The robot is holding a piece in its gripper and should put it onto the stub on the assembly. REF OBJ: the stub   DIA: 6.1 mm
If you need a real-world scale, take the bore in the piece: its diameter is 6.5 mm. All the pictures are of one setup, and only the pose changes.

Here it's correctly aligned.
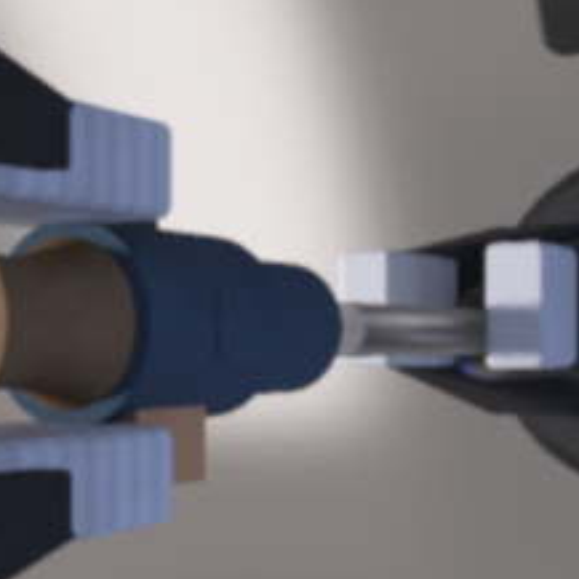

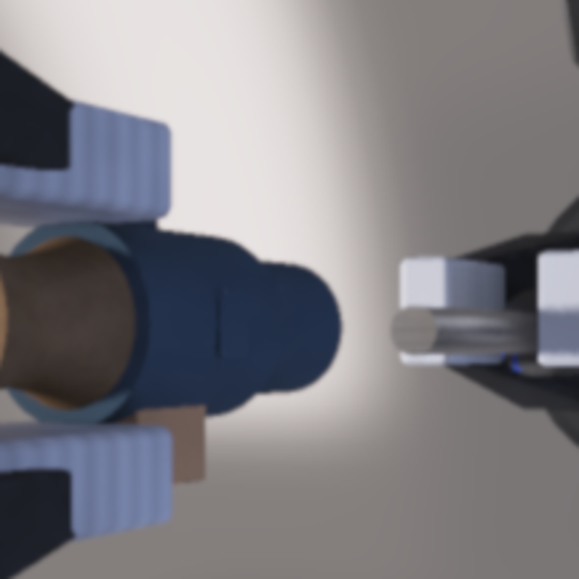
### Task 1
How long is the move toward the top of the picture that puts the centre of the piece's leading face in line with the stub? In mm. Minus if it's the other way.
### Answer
0

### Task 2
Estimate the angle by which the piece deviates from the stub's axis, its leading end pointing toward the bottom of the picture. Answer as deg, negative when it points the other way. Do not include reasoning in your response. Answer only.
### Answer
0

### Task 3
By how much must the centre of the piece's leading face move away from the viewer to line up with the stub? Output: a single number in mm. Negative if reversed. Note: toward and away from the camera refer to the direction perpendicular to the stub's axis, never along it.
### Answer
0

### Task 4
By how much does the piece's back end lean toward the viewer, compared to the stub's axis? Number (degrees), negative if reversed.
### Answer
0

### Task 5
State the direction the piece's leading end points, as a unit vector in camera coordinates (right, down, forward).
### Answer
[0.56, -0.01, 0.83]

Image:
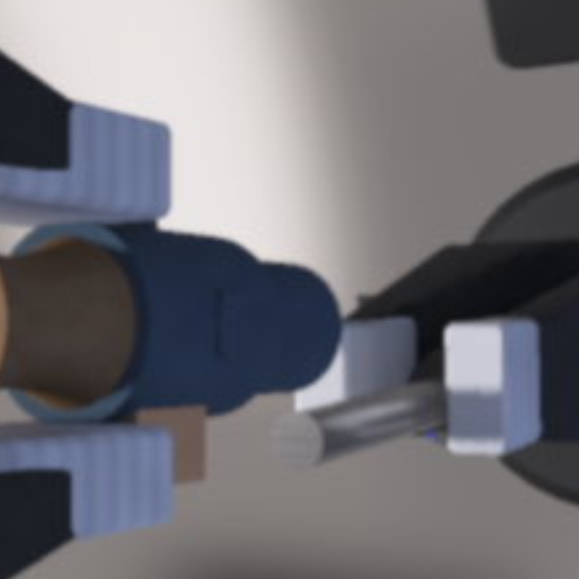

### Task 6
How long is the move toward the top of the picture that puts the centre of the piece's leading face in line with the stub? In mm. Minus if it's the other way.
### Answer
-11

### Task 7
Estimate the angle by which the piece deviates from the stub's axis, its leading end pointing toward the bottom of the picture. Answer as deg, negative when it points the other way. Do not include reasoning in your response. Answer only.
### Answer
4

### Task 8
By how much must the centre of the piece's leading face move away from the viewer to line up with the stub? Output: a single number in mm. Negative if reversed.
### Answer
3

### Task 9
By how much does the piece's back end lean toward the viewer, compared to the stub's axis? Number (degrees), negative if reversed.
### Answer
-1

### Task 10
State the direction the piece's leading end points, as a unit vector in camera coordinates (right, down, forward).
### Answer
[0.56, -0.01, 0.83]

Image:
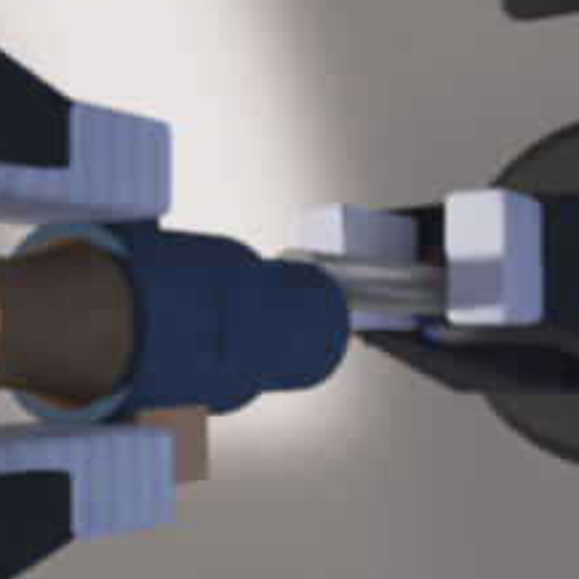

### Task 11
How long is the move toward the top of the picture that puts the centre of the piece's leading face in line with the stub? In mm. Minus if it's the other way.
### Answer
5

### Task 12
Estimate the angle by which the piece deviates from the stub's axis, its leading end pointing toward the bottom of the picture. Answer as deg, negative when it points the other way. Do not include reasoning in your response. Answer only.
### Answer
-1

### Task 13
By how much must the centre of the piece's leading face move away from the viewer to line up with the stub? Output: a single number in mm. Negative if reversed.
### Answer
2

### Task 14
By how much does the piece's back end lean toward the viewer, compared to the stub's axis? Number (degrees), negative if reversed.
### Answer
-3

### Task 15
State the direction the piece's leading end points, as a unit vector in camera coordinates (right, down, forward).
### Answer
[0.58, -0.01, 0.81]

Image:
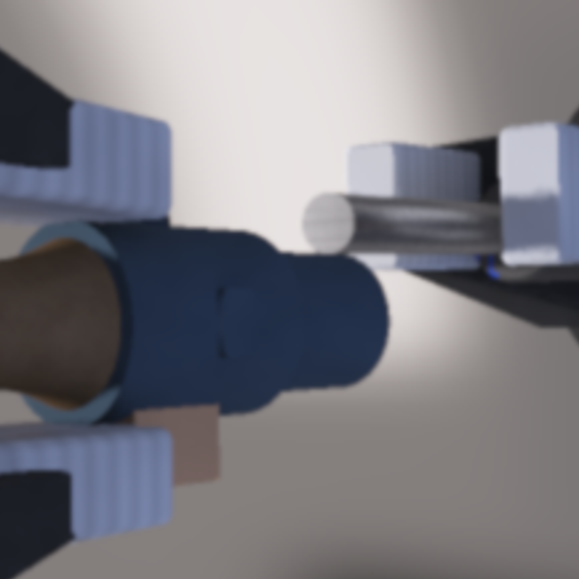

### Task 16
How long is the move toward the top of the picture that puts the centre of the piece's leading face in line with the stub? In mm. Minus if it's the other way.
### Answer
10

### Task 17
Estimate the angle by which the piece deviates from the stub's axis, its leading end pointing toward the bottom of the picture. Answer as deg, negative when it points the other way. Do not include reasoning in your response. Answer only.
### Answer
2

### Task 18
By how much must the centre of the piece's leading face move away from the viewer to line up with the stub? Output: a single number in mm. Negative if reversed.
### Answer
2

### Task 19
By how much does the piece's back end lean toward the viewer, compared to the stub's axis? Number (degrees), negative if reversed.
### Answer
-7

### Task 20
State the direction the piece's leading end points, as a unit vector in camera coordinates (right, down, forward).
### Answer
[0.71, -0.03, 0.71]

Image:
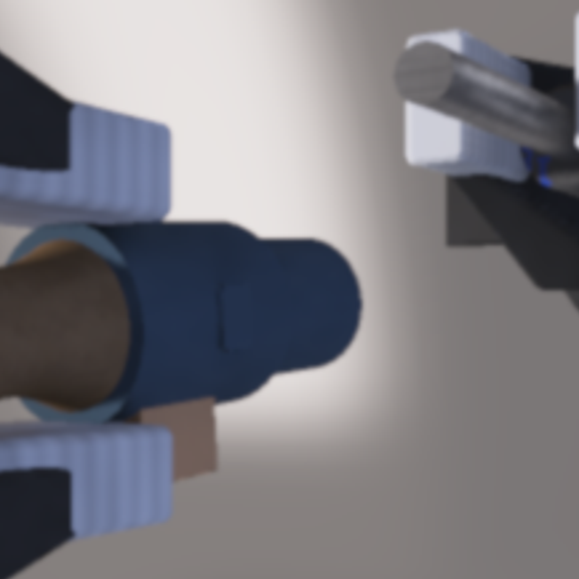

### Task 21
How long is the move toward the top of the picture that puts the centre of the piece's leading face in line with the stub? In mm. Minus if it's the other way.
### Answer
24

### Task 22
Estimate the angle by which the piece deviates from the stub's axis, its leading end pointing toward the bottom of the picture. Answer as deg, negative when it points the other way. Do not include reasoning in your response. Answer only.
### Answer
-6

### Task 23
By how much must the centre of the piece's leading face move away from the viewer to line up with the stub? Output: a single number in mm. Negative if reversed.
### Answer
-5

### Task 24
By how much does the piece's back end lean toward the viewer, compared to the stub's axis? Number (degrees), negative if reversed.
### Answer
-3

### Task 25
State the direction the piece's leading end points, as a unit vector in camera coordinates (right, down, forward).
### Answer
[0.62, -0.09, 0.78]

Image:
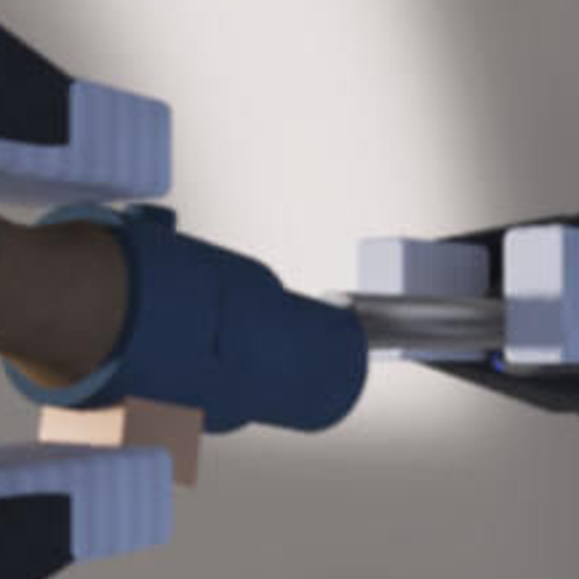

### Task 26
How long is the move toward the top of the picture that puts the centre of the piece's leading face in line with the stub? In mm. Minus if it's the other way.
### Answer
5

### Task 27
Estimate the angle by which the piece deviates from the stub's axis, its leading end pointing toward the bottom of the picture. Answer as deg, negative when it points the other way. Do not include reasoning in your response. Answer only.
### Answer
10

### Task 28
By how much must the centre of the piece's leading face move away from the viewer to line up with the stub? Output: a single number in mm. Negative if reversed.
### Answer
0

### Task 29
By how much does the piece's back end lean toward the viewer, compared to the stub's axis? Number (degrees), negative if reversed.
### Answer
-2

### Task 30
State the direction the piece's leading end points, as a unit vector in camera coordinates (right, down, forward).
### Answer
[0.64, 0.16, 0.75]

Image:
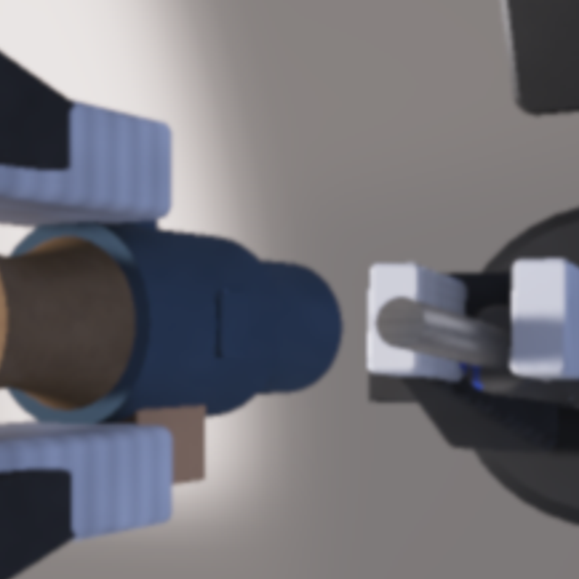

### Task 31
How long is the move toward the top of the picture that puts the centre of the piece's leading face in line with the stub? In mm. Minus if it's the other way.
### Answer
3

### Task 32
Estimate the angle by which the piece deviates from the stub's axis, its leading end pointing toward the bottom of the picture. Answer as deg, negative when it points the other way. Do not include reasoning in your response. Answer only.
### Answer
-6

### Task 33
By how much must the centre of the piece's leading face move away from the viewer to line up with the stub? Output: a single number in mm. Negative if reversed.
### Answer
-3

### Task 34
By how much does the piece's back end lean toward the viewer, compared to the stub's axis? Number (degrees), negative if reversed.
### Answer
-5

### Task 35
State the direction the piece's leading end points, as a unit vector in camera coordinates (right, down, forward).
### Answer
[0.56, -0.01, 0.83]
